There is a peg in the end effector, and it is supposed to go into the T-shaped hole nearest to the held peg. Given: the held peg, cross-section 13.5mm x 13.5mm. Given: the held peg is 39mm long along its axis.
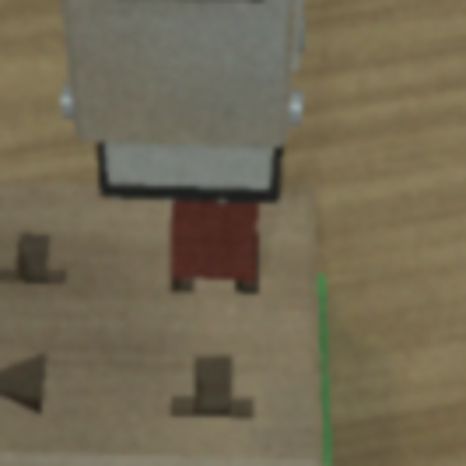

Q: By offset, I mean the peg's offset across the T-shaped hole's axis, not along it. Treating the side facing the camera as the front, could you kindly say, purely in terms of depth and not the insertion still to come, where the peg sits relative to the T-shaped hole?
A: Behind it
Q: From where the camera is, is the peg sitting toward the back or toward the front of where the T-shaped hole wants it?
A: back
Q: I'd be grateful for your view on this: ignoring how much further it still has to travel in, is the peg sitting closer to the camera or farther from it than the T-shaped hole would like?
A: farther
